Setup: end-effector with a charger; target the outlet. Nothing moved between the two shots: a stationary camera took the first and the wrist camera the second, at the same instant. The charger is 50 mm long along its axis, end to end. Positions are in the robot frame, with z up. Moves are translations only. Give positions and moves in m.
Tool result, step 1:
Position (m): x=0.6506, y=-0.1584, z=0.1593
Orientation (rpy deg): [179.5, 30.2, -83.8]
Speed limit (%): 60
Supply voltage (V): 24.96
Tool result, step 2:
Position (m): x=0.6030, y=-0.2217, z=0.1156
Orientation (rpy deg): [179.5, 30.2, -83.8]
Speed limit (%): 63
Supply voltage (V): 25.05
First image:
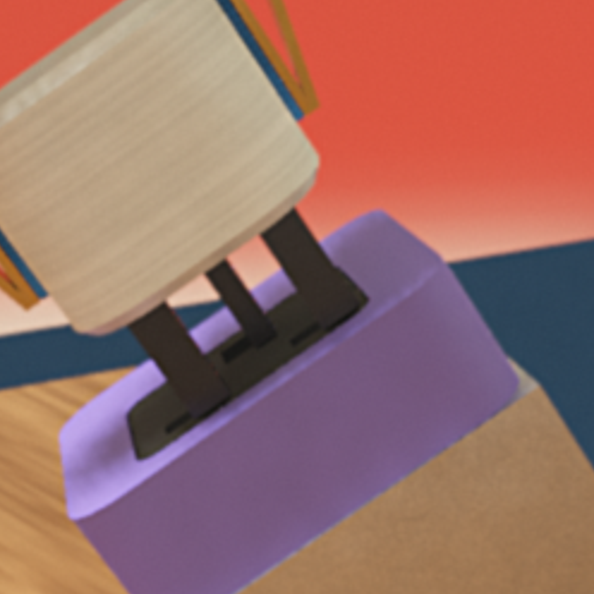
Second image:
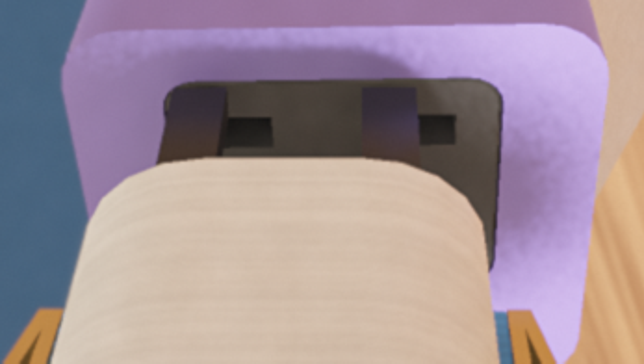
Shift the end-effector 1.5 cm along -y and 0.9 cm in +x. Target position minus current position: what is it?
x=0.0090, y=-0.0150, z=0.0000
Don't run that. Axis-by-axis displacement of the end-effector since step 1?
x=-0.0476, y=-0.0633, z=-0.0437
